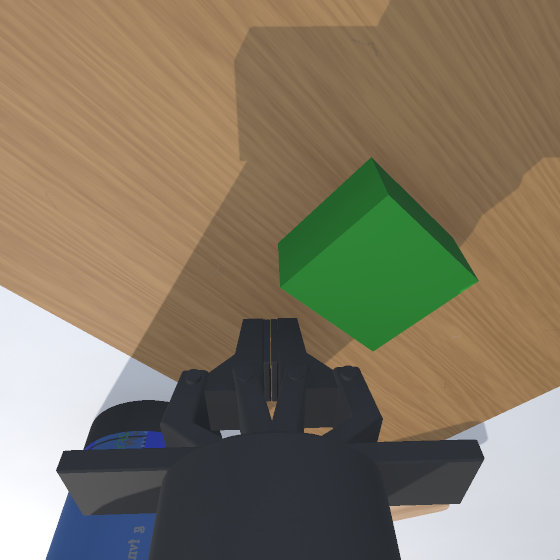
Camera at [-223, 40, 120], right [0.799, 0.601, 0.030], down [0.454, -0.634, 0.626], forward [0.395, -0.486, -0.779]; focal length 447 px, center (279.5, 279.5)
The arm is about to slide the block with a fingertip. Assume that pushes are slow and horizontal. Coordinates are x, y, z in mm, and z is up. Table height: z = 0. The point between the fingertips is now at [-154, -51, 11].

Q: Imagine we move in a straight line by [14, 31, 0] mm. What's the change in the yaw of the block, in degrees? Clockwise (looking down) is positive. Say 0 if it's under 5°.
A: -35
